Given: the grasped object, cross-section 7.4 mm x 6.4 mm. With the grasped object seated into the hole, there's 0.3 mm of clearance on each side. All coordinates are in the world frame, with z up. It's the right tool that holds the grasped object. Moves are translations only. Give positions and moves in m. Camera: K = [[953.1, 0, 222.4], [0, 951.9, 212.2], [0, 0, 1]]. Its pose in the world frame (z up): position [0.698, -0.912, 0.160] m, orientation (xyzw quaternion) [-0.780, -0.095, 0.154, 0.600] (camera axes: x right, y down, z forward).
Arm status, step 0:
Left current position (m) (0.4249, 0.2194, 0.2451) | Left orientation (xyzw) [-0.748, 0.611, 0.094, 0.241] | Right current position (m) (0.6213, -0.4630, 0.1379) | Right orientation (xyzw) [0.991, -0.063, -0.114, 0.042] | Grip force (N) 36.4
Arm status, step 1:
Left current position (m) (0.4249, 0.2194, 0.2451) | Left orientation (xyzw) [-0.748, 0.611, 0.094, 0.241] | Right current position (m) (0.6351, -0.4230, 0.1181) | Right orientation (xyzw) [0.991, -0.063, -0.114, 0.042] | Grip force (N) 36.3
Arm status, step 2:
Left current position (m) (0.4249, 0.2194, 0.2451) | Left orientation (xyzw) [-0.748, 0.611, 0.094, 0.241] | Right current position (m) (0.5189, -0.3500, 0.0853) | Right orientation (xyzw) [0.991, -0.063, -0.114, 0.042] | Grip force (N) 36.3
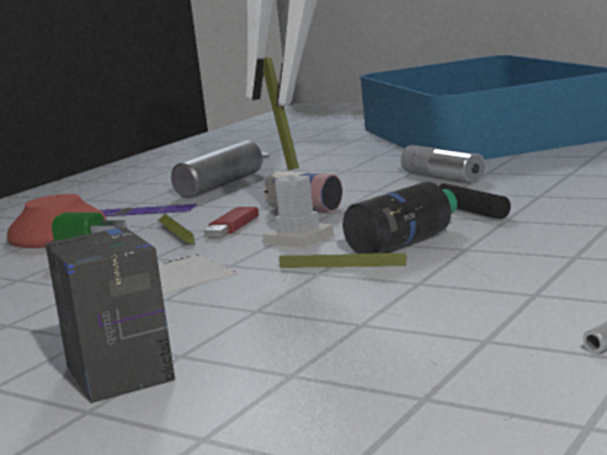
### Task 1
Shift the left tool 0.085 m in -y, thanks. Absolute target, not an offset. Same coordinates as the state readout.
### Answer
(0.4249, 0.1344, 0.2451)
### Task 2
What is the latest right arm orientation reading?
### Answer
[0.991, -0.063, -0.114, 0.042]
